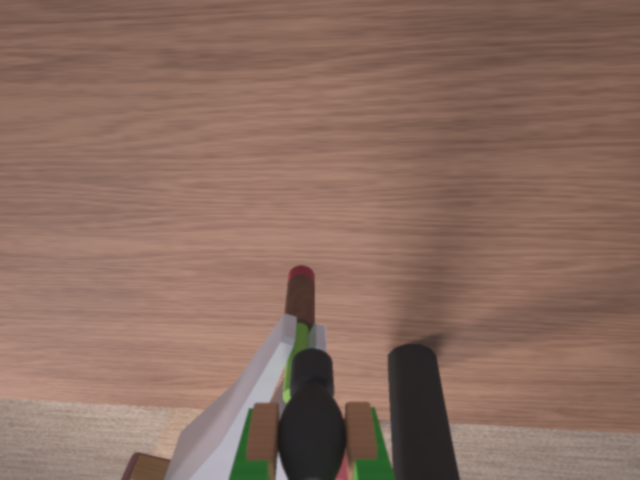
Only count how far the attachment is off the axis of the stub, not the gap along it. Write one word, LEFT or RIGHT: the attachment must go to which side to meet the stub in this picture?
LEFT
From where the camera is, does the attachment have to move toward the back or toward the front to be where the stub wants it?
back
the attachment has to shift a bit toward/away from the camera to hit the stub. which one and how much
away, 21.4 mm
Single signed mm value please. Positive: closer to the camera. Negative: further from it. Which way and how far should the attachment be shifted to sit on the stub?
-21.4
